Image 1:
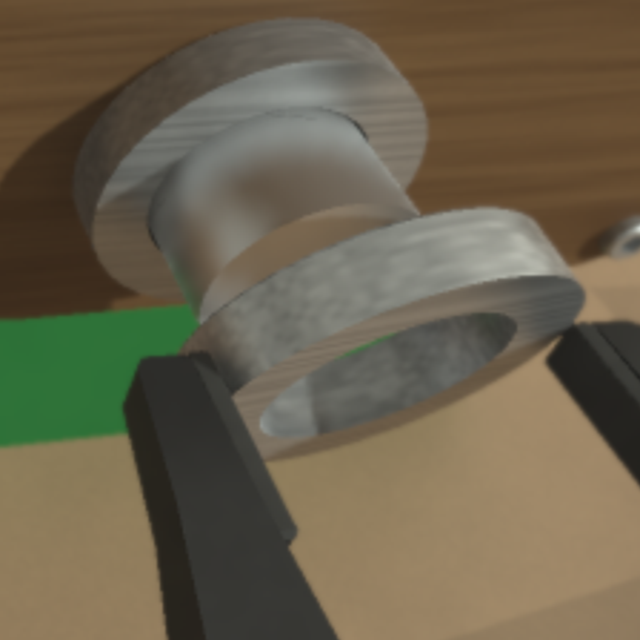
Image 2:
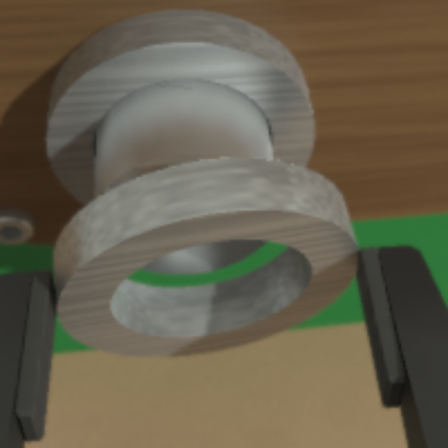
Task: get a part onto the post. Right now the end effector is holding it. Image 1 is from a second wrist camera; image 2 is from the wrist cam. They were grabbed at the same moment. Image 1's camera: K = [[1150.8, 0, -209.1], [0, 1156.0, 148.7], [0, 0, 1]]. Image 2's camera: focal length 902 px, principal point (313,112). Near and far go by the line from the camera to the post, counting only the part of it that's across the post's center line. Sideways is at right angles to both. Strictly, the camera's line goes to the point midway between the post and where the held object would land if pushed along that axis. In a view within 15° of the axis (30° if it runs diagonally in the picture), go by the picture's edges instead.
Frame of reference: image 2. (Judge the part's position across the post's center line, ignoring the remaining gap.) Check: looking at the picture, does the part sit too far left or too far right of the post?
Too far right
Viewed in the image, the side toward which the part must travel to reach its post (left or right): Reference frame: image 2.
Left
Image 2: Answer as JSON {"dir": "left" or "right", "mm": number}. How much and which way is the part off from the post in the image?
{"dir": "right", "mm": 1.4}
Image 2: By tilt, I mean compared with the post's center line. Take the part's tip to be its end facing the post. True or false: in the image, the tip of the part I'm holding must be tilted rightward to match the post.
True
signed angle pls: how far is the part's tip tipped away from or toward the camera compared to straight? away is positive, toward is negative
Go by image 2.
-9°
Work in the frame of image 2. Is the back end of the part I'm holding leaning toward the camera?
No.
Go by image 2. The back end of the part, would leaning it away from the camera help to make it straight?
No
